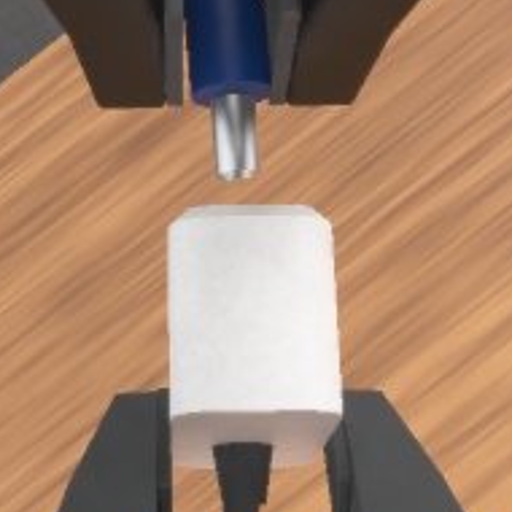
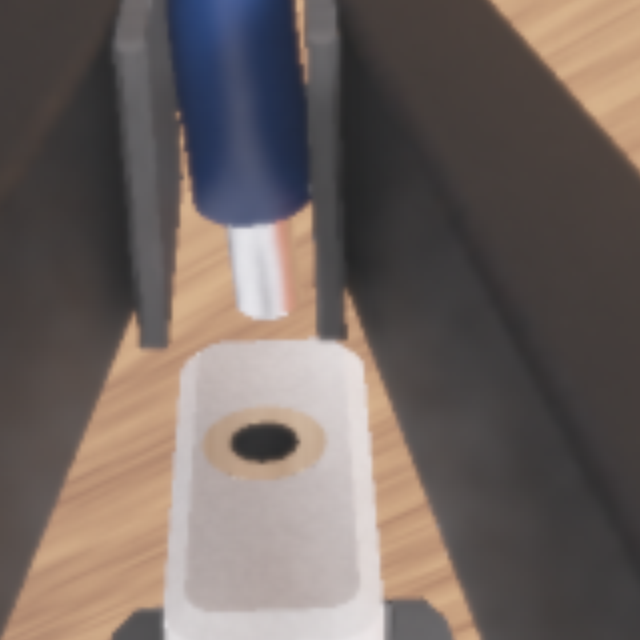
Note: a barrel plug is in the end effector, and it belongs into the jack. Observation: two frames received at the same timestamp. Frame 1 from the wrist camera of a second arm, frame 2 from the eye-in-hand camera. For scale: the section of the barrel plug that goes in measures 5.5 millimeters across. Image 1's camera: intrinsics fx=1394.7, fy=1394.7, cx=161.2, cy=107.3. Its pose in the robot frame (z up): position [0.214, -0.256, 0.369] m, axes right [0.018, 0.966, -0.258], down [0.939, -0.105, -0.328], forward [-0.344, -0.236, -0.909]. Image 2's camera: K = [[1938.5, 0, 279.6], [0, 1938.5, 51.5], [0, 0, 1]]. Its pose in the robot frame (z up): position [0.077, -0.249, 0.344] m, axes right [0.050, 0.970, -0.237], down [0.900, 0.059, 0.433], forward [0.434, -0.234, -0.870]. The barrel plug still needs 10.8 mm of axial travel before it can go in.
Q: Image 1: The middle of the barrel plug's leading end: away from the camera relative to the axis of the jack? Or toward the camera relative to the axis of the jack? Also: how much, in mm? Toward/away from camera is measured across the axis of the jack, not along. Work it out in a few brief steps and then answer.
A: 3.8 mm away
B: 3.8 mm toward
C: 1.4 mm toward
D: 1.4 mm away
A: Image 1: tip at [240, 182], jack at [236, 261]
Image 2: tip at [269, 306], jack at [264, 442]
Let g be the gap along the axis, d the offset away from image 1's camera, and s the offset to the right in image 1
s ≈ 0.7 mm
In image 1 it looks 9.3 mm out along the axis: 0.96 g - 0.27 d = 9.3
In image 2 it looks 11.0 mm out along the axis: 0.82 g + 0.58 d - 0.05 s = 11.0
Solving: g = 10.8 mm, d = 3.8 mm
Answer: A
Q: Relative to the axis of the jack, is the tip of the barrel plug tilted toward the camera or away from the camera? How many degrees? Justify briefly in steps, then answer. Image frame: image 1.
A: Tip at [240, 182]
20 mm back along its center line: [225, 26]
If it were straight, that would be at [235, 29]
The difference has a component of 4.2 px toward the camera
At about 3.45 px/mm, that's 4.2 / 3.45 = 1.2 mm
Its rear end leans asin(1.2 / 20) = 3° that way, so its tip points away from the camera
Answer: away, 3 degrees
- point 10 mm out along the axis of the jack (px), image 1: [234, 178]
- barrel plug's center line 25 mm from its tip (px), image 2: [234, 38]
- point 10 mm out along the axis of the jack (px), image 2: [258, 339]
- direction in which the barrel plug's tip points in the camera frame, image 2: [0.11, 0.88, 0.46]
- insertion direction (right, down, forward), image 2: [0.04, 0.91, 0.41]
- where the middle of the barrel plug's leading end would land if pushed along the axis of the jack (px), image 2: [275, 415]
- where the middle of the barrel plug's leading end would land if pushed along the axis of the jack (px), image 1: [243, 270]
